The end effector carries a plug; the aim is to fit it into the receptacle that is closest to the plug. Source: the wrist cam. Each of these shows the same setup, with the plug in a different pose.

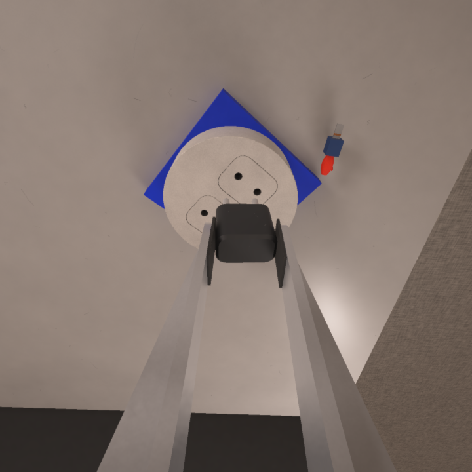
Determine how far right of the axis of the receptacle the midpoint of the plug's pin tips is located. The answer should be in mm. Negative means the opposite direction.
-5.7
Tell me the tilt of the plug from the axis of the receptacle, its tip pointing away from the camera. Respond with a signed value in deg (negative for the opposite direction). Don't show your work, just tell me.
-3
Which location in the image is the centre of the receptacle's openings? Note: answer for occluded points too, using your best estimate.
(248, 184)
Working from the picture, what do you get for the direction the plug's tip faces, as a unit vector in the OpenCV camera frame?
[-0.05, -0.60, 0.80]

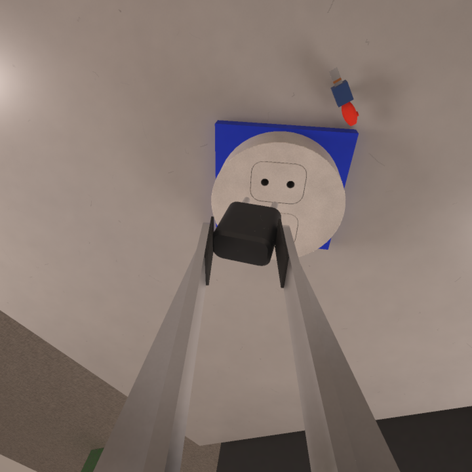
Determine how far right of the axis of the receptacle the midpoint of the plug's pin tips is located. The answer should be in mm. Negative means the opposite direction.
-9.9
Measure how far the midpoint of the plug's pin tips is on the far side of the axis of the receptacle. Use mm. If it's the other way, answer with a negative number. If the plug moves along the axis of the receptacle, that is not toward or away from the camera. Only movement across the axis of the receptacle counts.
0.9
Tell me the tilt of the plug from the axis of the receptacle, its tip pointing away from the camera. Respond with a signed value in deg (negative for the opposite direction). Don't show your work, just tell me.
-3
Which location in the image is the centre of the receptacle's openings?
(277, 183)
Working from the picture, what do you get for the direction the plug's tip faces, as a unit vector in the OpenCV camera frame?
[0.28, -0.58, 0.77]

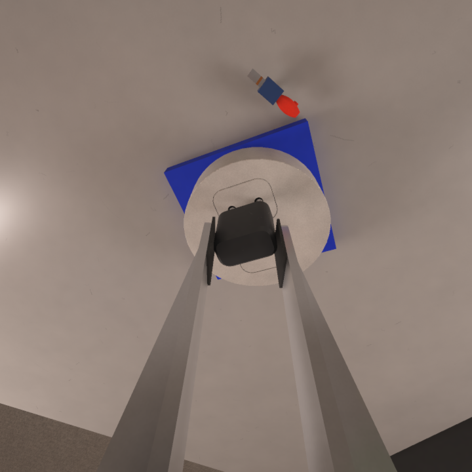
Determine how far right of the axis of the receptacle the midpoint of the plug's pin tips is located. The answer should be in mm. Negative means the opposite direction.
0.4
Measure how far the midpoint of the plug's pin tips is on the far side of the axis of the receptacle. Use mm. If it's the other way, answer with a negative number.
0.0
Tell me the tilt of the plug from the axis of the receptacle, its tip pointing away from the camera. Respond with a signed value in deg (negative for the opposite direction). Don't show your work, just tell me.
1
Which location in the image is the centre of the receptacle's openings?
(245, 205)
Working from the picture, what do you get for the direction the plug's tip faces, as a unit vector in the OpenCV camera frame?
[0.04, -0.52, 0.86]
